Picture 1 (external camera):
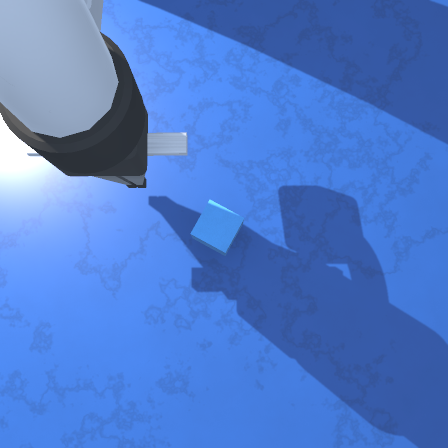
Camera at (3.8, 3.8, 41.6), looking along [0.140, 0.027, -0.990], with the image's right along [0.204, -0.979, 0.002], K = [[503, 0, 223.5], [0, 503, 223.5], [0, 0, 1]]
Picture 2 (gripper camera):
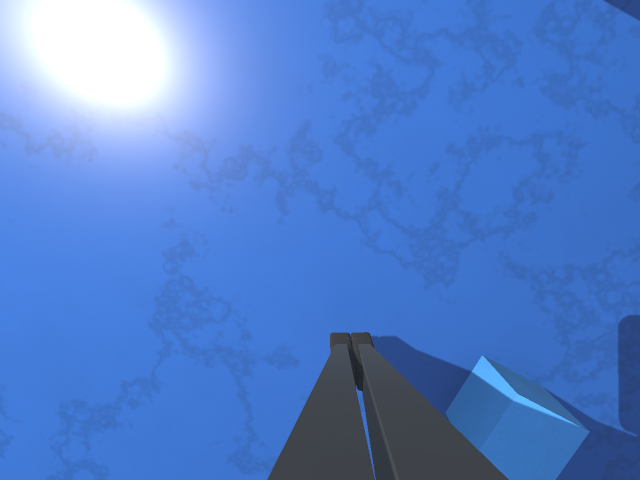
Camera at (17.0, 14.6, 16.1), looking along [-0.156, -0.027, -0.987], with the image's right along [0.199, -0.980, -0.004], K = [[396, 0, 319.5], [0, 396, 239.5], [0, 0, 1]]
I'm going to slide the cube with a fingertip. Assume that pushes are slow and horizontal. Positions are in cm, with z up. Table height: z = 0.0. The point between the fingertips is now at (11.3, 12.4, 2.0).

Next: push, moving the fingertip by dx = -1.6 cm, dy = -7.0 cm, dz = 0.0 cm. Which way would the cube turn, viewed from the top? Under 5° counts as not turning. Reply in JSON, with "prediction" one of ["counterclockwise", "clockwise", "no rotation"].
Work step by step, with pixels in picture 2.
The push goes from (350, 341) to (518, 414).
In picture 2, it goes mostly right.
The center of mass is at (510, 421). Projected to the push's height, it's at (515, 428).
The push's line passes above the center of mass.
Pushing right, above the center of mass, turns it clockwise.
Answer: {"prediction": "clockwise"}

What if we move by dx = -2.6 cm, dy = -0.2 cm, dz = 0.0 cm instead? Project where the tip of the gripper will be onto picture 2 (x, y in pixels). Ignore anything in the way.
(340, 403)

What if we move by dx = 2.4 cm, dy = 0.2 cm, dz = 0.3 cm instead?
(358, 282)

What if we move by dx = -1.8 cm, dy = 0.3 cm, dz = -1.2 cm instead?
(331, 369)

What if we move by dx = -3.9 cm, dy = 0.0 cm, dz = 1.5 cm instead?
(329, 460)
